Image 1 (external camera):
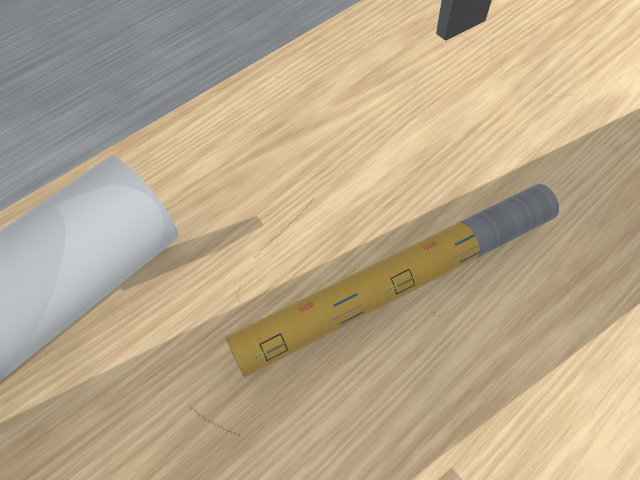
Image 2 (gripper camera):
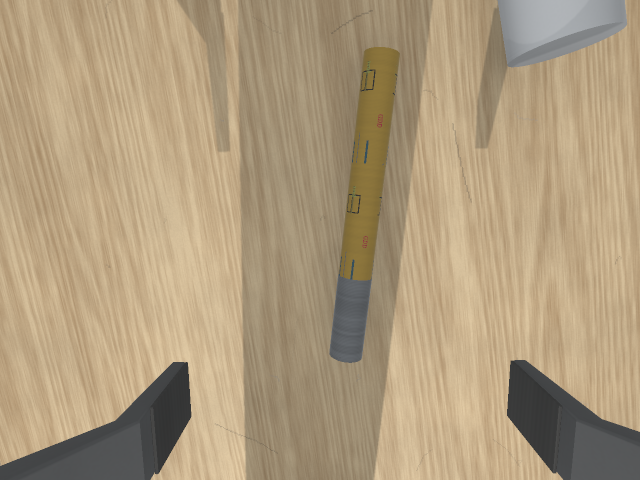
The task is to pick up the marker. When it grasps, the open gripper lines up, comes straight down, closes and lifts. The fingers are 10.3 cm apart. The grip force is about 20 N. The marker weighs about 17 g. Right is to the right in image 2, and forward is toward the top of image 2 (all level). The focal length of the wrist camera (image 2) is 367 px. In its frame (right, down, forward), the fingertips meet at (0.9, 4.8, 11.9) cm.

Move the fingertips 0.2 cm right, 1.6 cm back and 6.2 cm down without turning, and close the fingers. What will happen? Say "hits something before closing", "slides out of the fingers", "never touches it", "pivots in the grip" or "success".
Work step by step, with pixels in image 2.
Open fingertips: (241, 350) and (448, 349)
Their height above the table: 0.6 cm
Way in: clear.
The fingers overlap it by 1.0 cm from their tips.
Width at the pads: 1.7 cm
Once gripped, the pads press on it head-on.
Weight: about 17 g
Center of mass: (362, 214), 6.5 cm horizontally from the middle of where it's gripped
The pads can hold that.
Answer: success

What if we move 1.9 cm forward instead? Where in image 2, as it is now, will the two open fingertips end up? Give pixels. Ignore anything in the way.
(186, 332) and (512, 330)

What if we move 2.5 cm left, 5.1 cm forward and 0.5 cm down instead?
(109, 230) and (432, 227)

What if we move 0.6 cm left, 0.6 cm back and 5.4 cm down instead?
(218, 339) and (437, 337)
